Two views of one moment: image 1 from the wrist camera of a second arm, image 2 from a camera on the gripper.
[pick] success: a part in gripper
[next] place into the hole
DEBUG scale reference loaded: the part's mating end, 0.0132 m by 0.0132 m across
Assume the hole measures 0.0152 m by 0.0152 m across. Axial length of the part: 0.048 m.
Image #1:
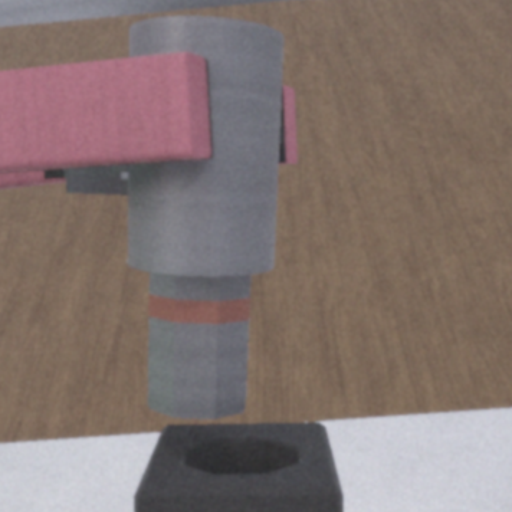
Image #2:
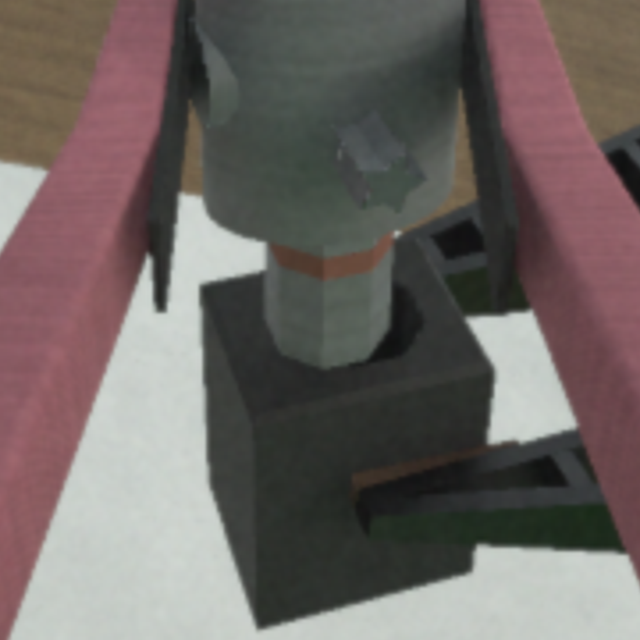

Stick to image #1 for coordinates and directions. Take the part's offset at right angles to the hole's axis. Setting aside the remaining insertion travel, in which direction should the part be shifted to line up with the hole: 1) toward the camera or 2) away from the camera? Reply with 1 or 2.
1

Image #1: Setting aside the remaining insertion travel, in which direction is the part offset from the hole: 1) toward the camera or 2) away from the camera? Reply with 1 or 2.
2

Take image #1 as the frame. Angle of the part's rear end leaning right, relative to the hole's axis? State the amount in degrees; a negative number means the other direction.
+3.3

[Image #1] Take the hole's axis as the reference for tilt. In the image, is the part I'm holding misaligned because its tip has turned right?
No

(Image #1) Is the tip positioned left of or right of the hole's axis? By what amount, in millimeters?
left, 6 mm

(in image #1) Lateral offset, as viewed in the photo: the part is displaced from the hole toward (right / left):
Left

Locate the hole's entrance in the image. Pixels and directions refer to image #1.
x=241, y=454

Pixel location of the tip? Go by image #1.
x=197, y=406

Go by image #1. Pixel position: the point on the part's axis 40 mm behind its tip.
x=205, y=105

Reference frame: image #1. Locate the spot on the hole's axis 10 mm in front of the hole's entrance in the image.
x=239, y=381

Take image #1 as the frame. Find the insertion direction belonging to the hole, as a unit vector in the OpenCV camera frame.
[0.02, 0.98, 0.20]

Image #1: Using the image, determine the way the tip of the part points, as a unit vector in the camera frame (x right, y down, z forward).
[-0.04, 0.98, 0.21]

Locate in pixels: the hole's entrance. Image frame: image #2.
x=357, y=316

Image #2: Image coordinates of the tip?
x=326, y=328

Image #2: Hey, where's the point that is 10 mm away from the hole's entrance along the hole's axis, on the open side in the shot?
x=359, y=254

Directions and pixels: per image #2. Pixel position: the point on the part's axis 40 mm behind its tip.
x=332, y=23

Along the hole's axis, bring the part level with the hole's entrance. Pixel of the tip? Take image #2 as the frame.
x=326, y=361

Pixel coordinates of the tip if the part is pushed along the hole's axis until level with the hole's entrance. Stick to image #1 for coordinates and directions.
x=199, y=442

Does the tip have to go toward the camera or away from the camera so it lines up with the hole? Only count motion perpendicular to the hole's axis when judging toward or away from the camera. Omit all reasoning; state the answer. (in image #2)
away

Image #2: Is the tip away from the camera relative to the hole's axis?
no
